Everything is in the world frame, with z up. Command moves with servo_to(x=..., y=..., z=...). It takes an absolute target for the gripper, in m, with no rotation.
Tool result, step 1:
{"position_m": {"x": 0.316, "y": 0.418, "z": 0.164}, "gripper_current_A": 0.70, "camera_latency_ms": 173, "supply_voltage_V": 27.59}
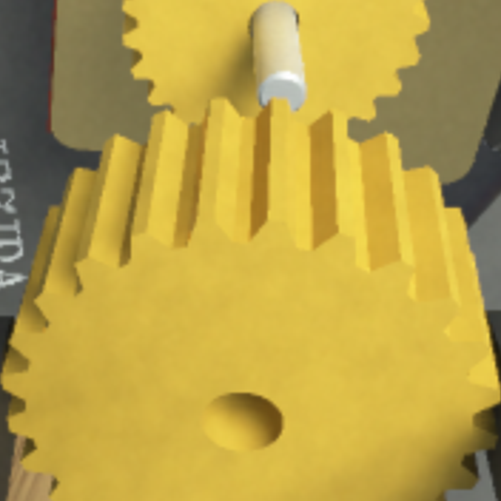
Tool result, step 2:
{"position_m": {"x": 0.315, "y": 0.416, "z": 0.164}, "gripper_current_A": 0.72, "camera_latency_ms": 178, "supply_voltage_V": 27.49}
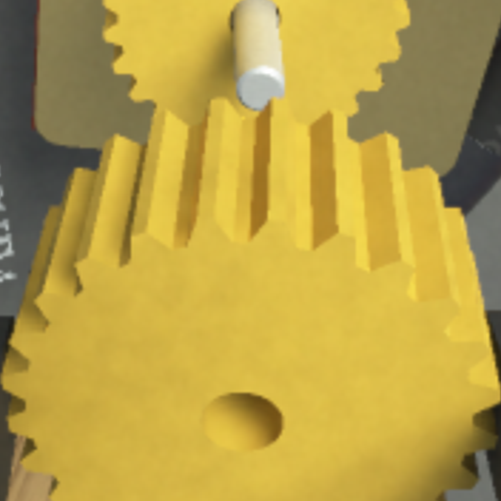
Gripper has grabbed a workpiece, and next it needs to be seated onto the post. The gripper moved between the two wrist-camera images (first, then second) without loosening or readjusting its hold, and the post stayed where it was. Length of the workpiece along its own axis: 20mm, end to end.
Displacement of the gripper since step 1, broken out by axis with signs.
{"x": -0.001, "y": -0.002, "z": 0.000}
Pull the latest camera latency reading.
178 ms
